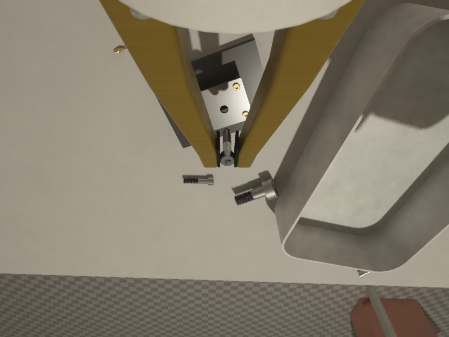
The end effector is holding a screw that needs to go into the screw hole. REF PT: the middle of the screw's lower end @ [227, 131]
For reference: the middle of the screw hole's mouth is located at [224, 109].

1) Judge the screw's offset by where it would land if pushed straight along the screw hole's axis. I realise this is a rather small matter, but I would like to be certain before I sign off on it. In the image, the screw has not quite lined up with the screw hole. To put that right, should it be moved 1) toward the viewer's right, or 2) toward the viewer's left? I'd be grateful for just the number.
2

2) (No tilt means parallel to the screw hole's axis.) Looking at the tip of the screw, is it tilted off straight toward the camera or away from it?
Toward

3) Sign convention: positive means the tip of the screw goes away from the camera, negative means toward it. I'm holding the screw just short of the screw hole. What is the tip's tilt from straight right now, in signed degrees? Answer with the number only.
-5.9

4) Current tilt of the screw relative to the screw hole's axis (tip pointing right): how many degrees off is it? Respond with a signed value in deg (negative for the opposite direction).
-0.4

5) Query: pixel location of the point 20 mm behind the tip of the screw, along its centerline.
[227, 148]

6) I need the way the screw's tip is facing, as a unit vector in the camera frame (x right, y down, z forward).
[0.00, -0.68, 0.74]

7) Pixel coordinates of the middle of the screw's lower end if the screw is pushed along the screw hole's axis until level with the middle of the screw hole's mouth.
[226, 109]

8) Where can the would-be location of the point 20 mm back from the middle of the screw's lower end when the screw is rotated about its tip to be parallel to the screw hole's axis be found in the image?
[227, 145]
